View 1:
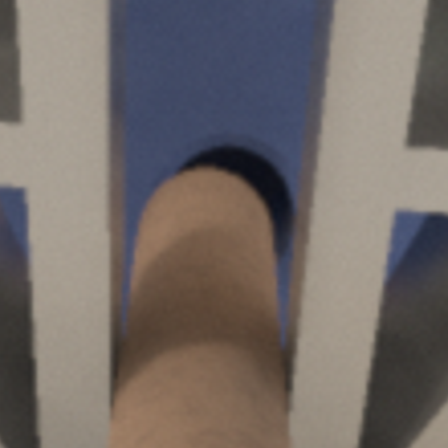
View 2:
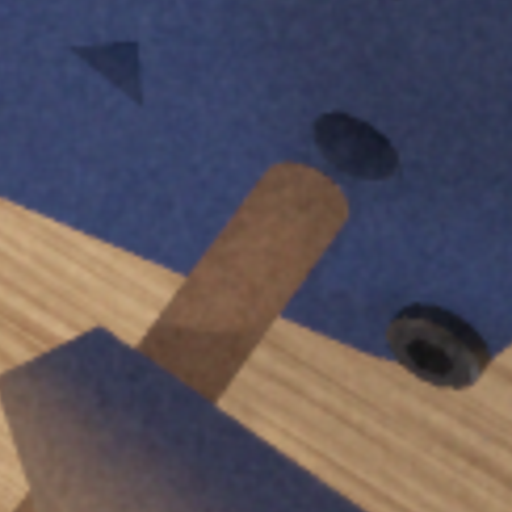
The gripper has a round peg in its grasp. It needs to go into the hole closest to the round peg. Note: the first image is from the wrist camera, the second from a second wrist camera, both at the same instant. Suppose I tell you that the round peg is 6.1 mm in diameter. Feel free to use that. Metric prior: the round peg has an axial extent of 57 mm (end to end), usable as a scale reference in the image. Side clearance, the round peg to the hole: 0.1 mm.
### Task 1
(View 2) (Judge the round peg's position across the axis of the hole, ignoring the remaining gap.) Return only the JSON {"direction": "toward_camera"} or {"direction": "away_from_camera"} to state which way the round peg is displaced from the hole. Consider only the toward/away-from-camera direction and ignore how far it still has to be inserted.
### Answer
{"direction": "toward_camera"}
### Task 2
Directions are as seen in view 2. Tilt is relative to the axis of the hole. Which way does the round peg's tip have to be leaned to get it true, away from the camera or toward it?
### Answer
Toward
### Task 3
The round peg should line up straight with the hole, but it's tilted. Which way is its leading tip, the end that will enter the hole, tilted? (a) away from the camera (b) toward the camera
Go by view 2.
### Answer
a
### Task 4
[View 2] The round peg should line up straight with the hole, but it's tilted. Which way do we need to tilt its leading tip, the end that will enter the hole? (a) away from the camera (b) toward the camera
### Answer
b
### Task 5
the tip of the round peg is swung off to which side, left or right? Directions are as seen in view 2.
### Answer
left
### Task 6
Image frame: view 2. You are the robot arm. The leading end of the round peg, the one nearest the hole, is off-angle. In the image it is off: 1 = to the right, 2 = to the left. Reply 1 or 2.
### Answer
2
